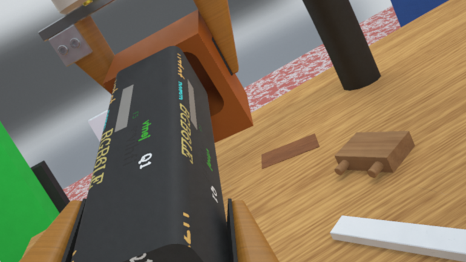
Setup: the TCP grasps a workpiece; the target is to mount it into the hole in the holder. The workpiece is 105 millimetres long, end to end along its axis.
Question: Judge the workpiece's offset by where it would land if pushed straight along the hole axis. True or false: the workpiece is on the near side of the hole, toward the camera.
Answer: True
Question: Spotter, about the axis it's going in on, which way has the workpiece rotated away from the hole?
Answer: Clockwise
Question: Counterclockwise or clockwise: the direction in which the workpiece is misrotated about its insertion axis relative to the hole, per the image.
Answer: clockwise
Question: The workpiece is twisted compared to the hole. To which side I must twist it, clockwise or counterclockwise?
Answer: Counterclockwise
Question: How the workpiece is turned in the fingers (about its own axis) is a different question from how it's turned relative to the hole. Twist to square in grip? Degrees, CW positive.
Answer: +26.7°
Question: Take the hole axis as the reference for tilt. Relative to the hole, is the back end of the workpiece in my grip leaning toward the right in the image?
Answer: Yes
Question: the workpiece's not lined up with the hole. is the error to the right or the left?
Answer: to the left
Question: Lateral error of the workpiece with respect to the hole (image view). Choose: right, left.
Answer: Left
